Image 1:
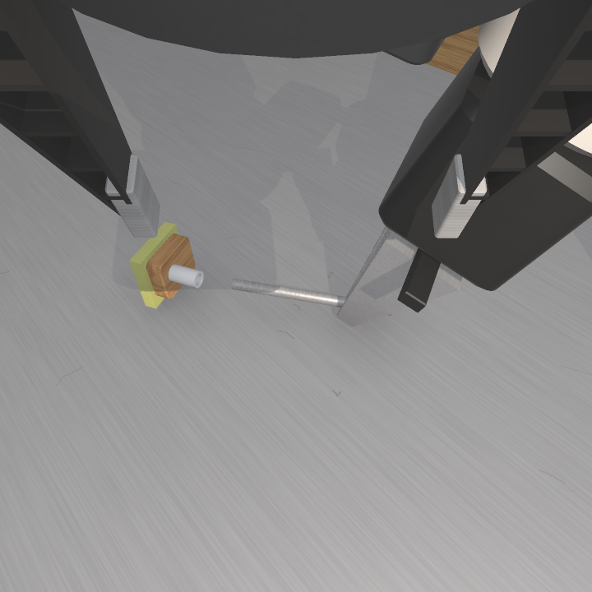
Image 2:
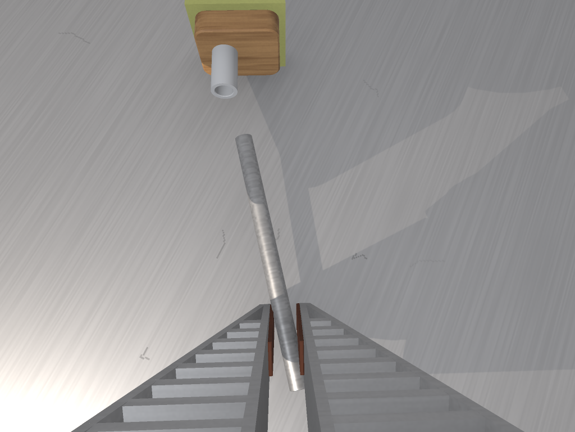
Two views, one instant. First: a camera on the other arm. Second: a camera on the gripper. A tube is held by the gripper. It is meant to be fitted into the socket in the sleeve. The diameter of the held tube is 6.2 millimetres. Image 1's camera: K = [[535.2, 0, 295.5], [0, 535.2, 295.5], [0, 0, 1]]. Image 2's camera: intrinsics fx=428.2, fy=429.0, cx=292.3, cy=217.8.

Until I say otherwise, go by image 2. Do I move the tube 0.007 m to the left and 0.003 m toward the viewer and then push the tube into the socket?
No. Tilt the tube's back end 11.9° to the left and 2.9° toward the viewer, pivoting on its tip. Then make that move, and slide it straight in.
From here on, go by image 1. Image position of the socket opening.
(199, 279)
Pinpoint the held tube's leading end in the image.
(233, 283)
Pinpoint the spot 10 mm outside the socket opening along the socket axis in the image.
(214, 284)
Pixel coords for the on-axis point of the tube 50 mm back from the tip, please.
(322, 298)
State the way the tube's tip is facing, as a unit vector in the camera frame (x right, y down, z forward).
[-0.98, -0.16, 0.12]
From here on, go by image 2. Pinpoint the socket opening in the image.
(224, 91)
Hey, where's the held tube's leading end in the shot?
(243, 137)
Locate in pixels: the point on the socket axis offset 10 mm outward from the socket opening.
(223, 115)
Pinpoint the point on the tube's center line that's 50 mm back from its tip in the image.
(273, 272)
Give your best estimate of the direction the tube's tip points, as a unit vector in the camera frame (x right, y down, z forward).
[-0.23, -0.95, 0.21]
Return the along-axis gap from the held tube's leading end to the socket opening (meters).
0.017 m
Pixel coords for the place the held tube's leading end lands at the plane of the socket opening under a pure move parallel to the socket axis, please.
(243, 96)
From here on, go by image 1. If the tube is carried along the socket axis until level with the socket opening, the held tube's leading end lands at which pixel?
(206, 276)
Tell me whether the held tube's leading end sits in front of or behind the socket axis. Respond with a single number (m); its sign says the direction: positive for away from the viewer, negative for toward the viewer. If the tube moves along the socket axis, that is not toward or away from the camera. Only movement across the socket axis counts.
0.007
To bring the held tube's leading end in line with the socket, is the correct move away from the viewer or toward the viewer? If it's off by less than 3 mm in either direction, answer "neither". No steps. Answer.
Toward
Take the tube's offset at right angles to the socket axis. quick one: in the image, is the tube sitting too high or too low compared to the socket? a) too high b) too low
a
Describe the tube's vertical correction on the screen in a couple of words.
Move it down
